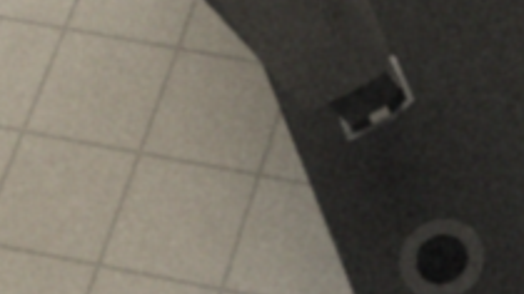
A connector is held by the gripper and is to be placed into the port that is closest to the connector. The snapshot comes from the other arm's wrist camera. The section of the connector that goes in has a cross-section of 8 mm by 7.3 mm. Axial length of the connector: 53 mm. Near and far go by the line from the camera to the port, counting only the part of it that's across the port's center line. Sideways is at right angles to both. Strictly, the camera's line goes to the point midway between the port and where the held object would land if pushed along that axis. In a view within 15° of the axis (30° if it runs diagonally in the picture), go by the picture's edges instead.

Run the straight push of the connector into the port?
Not yet. Swing the connector's back end 7.1° to the right, pivoting on its tip. Then guide it straight in.
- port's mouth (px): (369, 92)
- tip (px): (365, 85)
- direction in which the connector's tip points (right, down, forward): [0.28, 0.45, 0.85]
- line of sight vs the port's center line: 29.9°
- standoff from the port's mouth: 2.0 mm
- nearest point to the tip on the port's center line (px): (366, 85)
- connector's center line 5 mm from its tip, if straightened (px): (356, 65)
